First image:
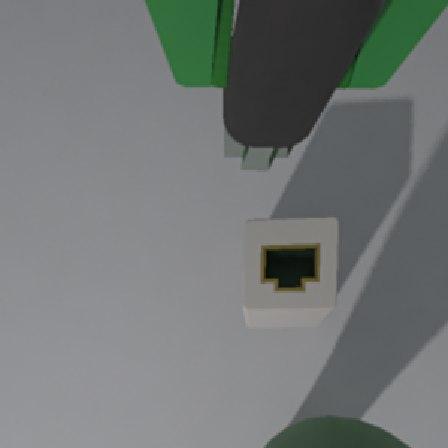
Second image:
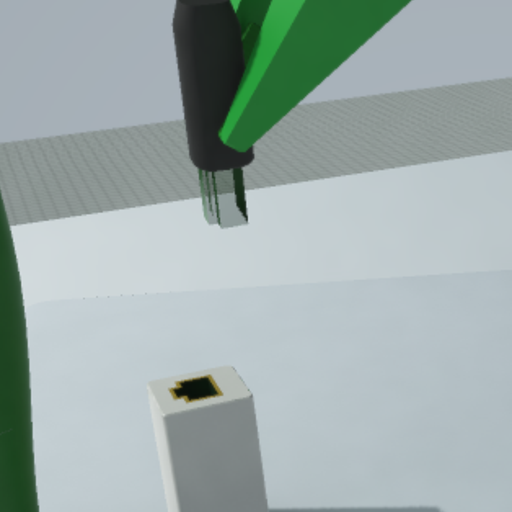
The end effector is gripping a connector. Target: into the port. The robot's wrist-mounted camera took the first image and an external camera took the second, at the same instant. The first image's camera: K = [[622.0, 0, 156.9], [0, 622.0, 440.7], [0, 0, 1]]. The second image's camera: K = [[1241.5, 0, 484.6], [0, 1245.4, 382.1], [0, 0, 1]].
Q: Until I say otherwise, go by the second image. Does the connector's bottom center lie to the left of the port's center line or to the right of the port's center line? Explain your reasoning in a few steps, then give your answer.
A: Bottom at (229, 217), port at (198, 388)
Gap along the axis ≈ 38.8 mm
Pushed straight in, it lands at (248, 364)
Its miss has a component of 52.9 px right
Scale that way ≈ 4.08 px/mm
Offset = 52.9 / 4.08 = 13.0 mm
=> Right
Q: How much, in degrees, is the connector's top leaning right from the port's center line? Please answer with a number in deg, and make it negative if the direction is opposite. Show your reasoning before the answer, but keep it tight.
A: Bottom at (229, 217)
50 mm back along its center line: (204, 9)
If it were straight, that would be at (200, 3)
The difference has a component of 2.7 px right
At about 4.56 px/mm, that's 2.7 / 4.56 = 0.6 mm
Its top leans asin(0.6 / 50) = 1° that way, so its bottom points left
=> 1
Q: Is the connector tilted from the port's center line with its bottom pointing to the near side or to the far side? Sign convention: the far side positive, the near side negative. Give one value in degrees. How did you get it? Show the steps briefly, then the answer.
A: If it were straight, the connector would be seen about 74° from end-on
It's seen about 66° from end-on
Its top leans 74 - 66 = 8° to the near side, so its bottom points to the far side
=> 8
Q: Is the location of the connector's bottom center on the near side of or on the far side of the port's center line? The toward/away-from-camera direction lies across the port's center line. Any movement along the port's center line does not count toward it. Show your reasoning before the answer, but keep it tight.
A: Bottom at (229, 217), port at (198, 388)
Gap along the axis ≈ 38.8 mm
Pushed straight in, it lands at (248, 364)
Its miss has a component of 16.7 px to the far side
Scale that way ≈ 1.55 px/mm
Offset = 16.7 / 1.55 = 10.8 mm
=> Far side
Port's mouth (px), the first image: (290, 263)
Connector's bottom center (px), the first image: (255, 139)
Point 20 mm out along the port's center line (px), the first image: (294, 244)
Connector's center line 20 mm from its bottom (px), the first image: (274, 88)
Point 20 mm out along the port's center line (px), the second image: (186, 312)
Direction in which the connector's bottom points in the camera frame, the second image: [0.00, 0.85, 0.53]
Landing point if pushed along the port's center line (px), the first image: (256, 203)
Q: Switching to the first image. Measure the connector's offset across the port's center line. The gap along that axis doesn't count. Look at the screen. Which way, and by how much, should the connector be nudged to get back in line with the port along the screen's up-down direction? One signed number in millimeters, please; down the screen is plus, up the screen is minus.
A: +14.7 mm
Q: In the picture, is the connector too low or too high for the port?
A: It's too high in the picture.
